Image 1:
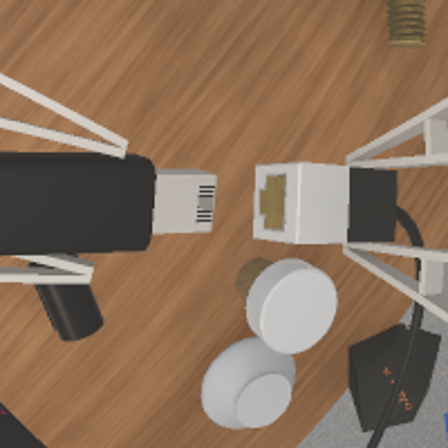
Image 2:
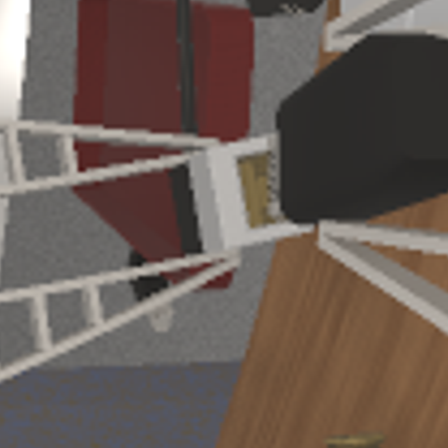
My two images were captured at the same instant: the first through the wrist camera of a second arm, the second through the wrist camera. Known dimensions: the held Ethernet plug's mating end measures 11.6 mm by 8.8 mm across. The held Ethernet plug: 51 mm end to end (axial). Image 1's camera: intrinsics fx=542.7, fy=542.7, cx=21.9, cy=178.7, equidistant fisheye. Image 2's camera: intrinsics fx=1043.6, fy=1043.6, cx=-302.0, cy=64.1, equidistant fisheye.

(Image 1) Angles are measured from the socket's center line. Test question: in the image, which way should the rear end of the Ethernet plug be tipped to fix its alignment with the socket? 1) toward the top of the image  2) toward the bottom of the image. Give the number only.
1
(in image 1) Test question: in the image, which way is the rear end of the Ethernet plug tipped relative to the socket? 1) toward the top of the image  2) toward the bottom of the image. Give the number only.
2
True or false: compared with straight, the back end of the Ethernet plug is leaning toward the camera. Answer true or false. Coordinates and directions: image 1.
false
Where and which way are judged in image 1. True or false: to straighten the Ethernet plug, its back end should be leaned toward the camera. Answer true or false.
true
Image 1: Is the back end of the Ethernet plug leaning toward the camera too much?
No
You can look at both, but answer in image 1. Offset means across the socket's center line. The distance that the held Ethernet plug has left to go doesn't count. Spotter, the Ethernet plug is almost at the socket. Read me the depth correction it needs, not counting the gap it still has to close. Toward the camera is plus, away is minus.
-1.4 mm
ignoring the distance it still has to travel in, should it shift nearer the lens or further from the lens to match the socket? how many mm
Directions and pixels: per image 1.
further from the lens, 1.4 mm
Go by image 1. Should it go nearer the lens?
No
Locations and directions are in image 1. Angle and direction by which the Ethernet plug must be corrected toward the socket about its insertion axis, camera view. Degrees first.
11.3° counterclockwise
